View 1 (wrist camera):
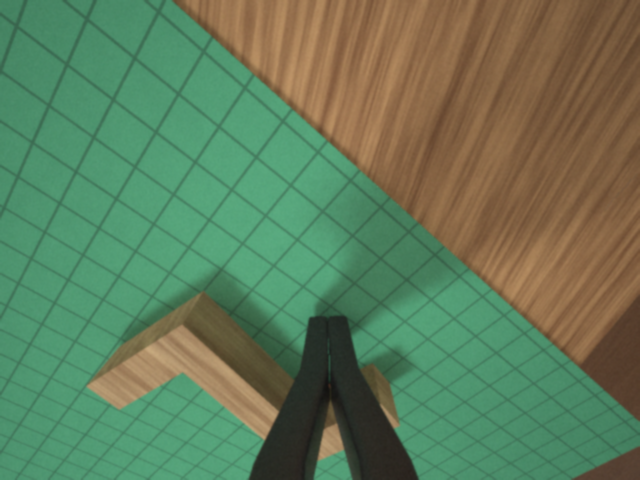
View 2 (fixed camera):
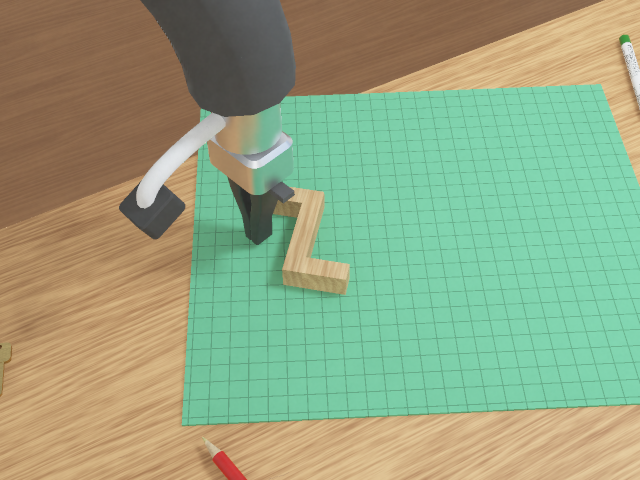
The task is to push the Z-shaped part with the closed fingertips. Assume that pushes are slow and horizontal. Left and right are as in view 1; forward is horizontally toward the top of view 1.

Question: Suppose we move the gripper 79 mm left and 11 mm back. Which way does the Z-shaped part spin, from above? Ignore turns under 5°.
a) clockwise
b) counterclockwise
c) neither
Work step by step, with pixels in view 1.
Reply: The push goes from (328, 333) to (150, 352).
In view 1, it goes mostly left.
The center of mass is at (254, 384). Projected to the push's height, it's at (256, 374).
The push's line passes above the center of mass.
Pushing left, above the center of mass, turns it counterclockwise.
Answer: b
